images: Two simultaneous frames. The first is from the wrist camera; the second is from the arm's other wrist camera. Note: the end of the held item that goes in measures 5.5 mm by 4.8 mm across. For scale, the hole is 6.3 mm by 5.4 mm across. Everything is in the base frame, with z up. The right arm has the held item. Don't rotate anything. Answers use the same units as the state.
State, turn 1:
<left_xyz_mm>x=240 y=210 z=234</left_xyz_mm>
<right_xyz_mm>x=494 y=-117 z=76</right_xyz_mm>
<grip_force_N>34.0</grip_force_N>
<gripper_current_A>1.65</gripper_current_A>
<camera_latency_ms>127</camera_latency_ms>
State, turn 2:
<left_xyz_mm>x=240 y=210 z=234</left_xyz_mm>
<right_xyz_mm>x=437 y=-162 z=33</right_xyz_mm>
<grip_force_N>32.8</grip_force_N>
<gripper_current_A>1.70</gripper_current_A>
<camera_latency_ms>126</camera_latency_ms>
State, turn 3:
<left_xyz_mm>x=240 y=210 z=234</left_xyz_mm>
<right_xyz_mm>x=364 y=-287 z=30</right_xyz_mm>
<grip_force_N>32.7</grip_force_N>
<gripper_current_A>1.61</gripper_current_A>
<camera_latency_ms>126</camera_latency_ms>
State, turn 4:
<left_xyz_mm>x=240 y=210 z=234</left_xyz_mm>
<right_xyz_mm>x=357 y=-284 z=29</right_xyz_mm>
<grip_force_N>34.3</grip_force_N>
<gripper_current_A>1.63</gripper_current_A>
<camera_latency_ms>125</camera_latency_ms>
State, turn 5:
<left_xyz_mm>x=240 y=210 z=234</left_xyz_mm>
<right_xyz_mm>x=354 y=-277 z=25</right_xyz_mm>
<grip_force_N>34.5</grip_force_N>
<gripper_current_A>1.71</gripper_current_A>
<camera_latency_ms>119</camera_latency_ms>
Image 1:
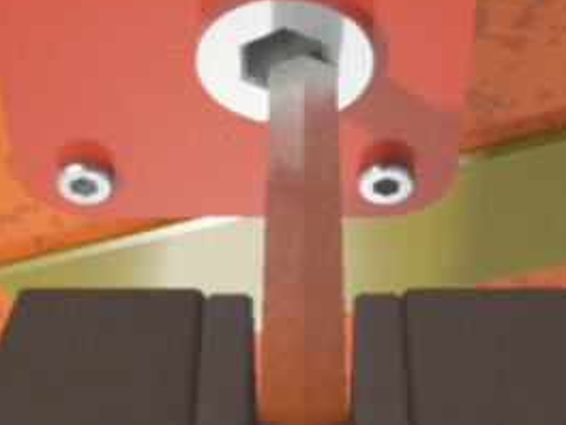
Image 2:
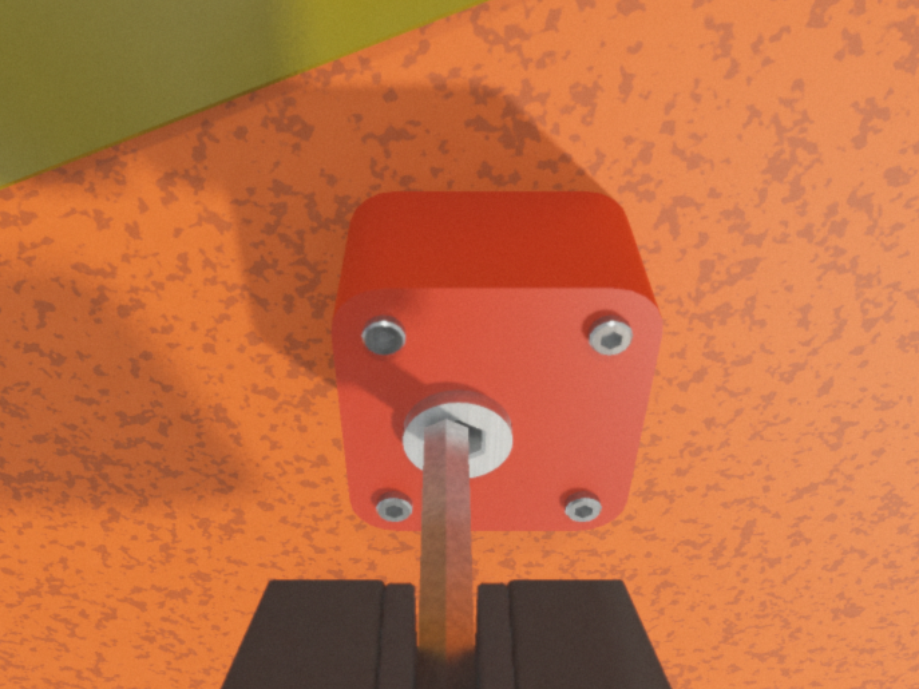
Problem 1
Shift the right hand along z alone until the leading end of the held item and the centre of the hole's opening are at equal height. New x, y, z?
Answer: x=354 y=-277 z=25
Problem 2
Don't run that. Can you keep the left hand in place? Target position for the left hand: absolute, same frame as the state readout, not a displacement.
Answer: x=240 y=210 z=234
